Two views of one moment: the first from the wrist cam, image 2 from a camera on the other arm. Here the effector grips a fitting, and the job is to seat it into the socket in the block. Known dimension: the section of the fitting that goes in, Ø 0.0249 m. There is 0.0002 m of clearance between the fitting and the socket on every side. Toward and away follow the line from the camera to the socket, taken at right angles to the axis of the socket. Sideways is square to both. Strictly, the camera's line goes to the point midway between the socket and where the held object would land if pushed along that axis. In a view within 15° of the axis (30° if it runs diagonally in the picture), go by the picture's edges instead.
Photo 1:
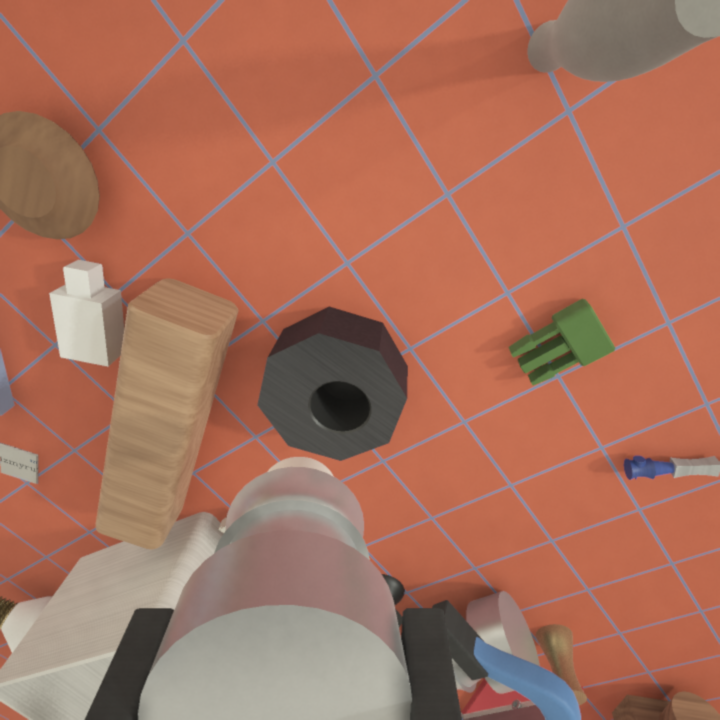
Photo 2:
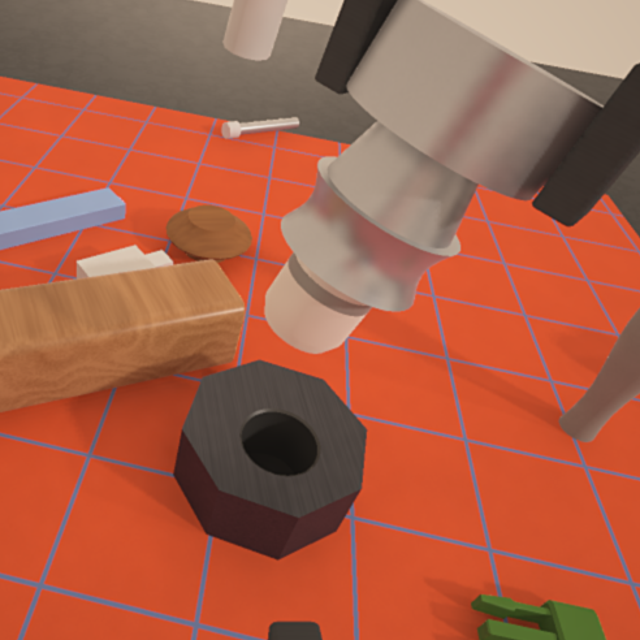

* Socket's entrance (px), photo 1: [339, 408]
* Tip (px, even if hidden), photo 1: [299, 484]
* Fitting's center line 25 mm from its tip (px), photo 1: [295, 529]
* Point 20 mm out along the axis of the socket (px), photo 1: [332, 438]
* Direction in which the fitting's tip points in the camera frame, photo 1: [-0.08, -0.25, 0.96]
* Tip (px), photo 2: [297, 326]
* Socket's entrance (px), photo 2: [280, 440]
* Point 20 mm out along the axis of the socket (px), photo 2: [295, 401]
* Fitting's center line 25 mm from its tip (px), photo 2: [348, 258]
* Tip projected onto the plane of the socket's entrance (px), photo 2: [262, 426]
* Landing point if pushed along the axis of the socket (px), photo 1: [322, 407]

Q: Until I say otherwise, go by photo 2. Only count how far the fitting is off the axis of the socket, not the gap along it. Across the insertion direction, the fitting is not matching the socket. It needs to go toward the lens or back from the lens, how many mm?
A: Toward the lens, 3.0 mm.

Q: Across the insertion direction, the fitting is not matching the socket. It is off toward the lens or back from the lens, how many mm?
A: Back from the lens, 3.0 mm.

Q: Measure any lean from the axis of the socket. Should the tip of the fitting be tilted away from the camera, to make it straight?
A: Yes

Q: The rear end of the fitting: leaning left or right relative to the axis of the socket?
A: Right

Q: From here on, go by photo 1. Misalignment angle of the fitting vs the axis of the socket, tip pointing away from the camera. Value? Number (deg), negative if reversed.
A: 16.6

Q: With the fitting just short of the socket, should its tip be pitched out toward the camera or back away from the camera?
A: Out toward the camera

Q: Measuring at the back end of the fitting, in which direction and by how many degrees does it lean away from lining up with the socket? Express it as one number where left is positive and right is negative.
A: -6.1°
